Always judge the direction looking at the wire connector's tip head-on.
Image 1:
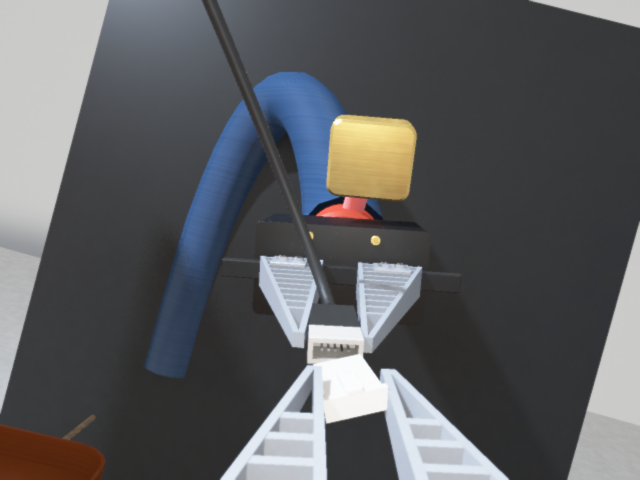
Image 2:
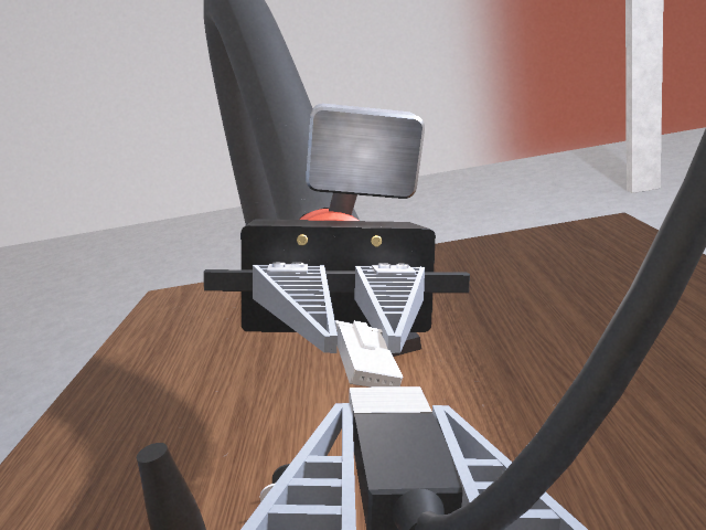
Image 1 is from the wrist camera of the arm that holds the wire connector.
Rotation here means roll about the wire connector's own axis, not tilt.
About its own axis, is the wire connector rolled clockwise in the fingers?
Yes

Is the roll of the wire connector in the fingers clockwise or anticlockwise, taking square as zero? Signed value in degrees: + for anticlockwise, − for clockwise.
-14
